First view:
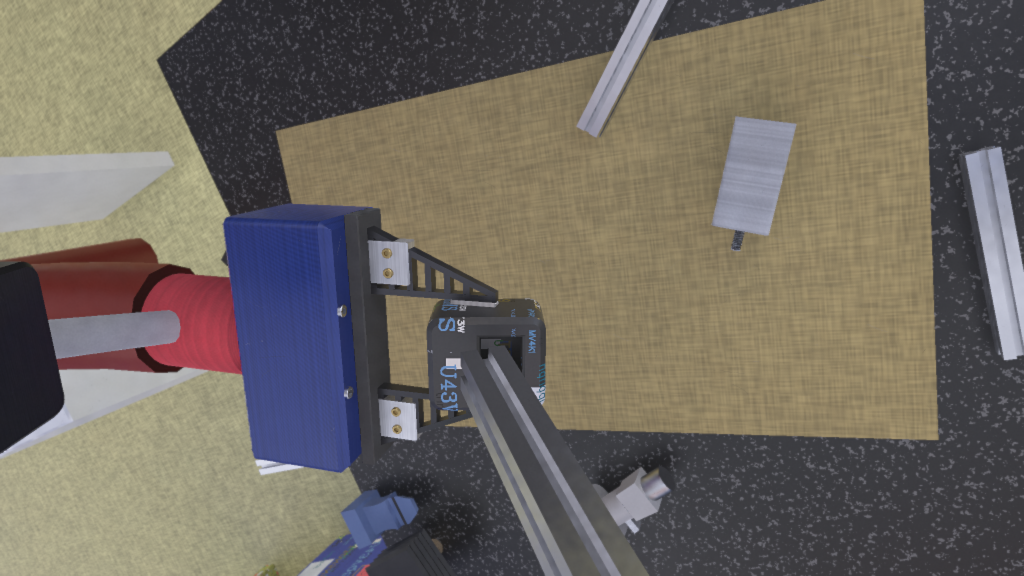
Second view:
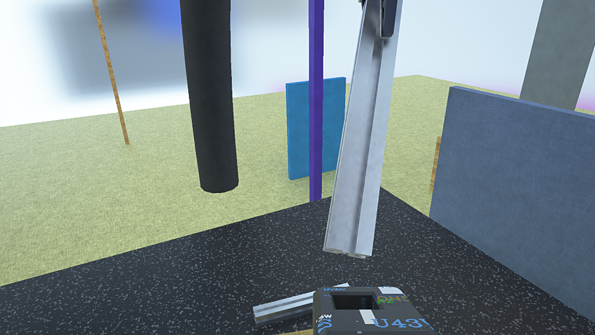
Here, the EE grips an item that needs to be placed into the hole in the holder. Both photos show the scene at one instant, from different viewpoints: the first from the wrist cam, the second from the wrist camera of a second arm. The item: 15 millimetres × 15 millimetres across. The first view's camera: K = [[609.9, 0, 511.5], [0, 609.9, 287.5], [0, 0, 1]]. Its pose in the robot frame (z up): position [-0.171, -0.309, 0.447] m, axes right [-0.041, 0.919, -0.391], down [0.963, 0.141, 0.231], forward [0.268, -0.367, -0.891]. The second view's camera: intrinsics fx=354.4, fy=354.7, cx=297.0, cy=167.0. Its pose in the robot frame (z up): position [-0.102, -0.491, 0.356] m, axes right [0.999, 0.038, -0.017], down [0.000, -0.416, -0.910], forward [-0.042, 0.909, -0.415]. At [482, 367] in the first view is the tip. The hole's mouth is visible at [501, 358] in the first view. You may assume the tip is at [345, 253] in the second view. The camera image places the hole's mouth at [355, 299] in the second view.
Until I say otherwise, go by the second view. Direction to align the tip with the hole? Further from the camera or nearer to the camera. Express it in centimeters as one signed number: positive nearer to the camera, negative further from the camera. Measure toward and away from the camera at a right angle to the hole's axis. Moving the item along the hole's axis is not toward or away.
-0.68
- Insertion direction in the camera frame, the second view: [0.00, 1.00, 0.00]
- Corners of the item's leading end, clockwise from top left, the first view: [460, 352], [504, 345], [503, 382], [460, 389]
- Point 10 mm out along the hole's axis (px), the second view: [355, 273]

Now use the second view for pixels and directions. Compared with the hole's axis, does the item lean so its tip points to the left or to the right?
Left

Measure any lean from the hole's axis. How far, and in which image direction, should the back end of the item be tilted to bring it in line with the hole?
8° to the left
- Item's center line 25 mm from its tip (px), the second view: [355, 186]
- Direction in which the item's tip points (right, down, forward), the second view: [-0.19, 0.93, -0.31]
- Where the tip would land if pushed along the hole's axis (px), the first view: [483, 347]

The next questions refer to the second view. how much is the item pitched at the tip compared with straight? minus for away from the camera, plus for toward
+20°

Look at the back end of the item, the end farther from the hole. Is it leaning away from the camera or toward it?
Away
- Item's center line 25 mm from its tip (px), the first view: [506, 412]
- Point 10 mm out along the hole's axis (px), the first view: [501, 369]
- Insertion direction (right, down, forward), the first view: [-0.02, -0.27, 0.96]

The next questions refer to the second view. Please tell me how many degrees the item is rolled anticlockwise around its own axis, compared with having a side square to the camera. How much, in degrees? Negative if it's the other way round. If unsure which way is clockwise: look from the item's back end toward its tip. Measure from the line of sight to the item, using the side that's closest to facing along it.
8
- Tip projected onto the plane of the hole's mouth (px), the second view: [345, 306]
